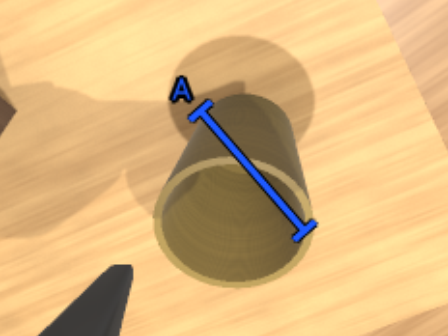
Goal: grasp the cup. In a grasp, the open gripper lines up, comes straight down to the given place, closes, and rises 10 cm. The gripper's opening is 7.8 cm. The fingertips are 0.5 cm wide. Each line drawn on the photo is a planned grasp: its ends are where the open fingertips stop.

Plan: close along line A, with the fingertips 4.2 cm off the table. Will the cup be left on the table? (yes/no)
no
